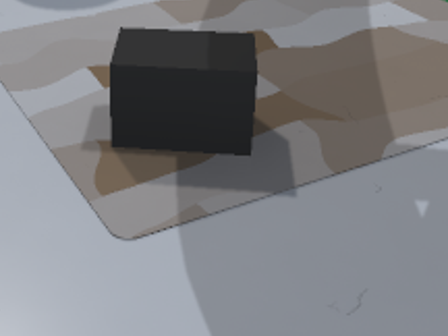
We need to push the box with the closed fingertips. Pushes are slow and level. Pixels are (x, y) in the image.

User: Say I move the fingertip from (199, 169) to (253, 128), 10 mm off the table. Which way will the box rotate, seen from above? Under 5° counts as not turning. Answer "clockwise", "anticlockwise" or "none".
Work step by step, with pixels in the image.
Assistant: In the image, it goes mostly right.
The center of mass is at (183, 89). Projected to the push's height, it's at (182, 110).
The push's line passes below the center of mass.
Pushing right, below the center of mass, turns it counterclockwise.
Answer: anticlockwise
